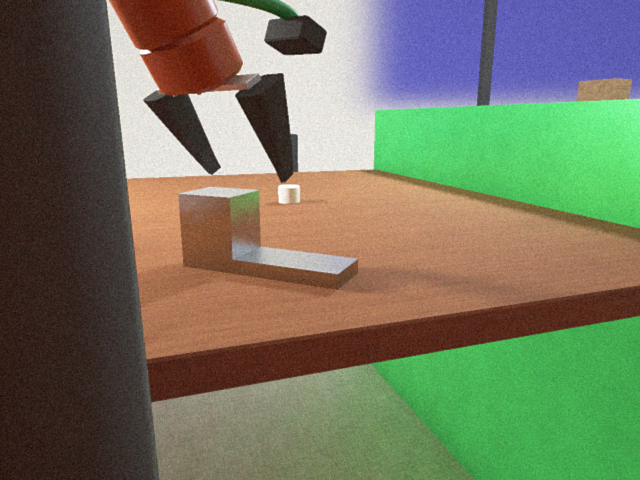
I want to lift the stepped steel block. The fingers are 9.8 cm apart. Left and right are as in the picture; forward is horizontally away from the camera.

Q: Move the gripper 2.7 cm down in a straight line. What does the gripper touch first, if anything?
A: The stepped steel block
